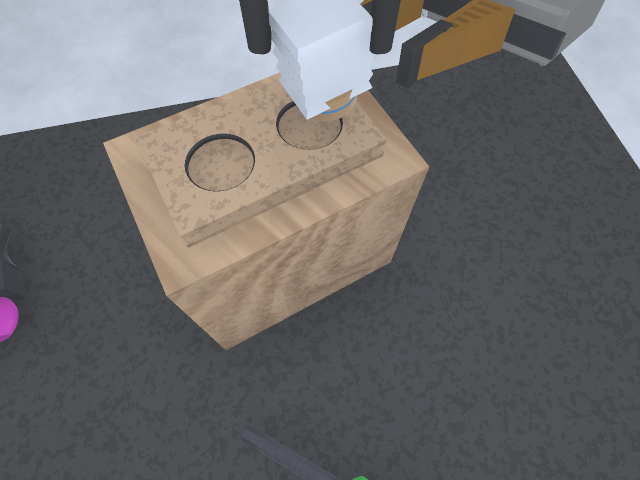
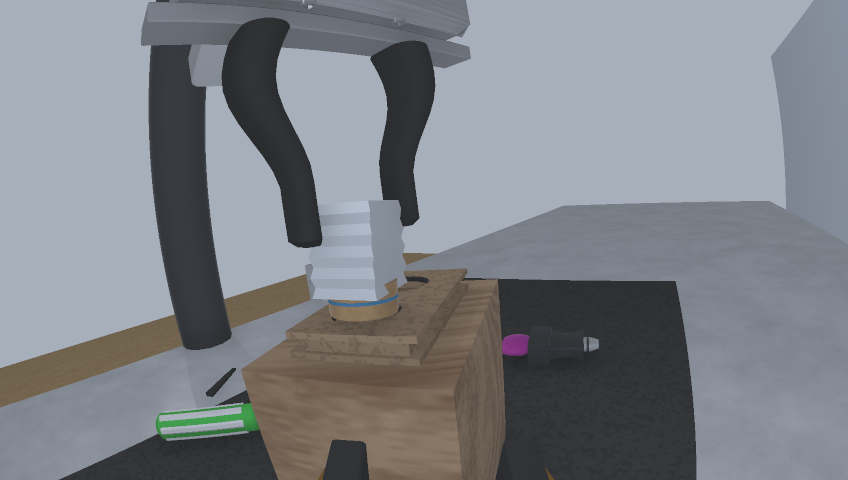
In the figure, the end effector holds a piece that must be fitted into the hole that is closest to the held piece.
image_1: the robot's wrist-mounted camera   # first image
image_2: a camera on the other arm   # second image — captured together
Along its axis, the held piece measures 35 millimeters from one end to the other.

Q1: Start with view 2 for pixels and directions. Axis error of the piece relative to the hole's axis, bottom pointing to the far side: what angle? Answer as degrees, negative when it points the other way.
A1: -3
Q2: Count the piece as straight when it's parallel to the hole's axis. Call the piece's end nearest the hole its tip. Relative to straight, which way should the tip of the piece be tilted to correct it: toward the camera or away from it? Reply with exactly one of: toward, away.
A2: away
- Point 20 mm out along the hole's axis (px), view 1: (308, 81)
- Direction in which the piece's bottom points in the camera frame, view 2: [0.06, 0.99, 0.09]
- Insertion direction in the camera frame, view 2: [0.11, 0.98, 0.15]
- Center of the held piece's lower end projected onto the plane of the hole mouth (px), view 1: (326, 105)
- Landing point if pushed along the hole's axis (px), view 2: (366, 321)
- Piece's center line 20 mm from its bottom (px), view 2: (359, 250)
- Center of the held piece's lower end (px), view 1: (326, 98)
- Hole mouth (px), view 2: (366, 312)
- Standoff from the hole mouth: 4 mm
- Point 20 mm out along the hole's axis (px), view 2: (358, 256)
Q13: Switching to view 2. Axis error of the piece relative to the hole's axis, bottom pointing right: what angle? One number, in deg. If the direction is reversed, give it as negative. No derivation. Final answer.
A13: -4
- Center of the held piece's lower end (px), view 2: (364, 311)
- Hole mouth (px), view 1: (309, 122)
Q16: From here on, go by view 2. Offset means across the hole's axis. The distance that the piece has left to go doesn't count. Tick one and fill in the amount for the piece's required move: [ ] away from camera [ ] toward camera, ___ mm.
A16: Away from camera, 10 mm
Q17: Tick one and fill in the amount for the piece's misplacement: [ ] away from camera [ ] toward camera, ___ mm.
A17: Toward camera, 10 mm
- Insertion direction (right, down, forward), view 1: [0.00, 0.42, 0.91]
